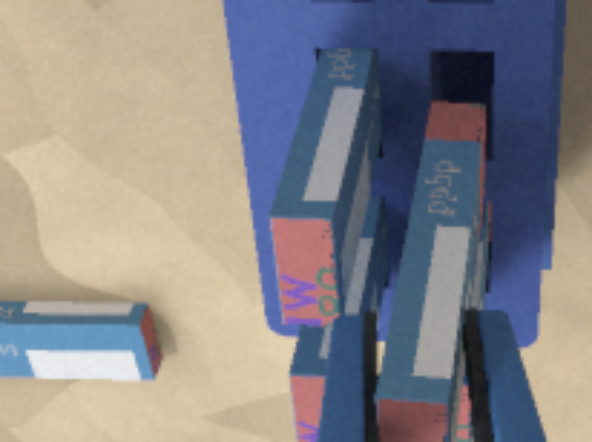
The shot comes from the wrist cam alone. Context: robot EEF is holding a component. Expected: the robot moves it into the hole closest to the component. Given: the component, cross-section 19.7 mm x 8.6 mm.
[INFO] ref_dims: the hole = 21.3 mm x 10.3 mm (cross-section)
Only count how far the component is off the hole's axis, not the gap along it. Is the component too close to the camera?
No.
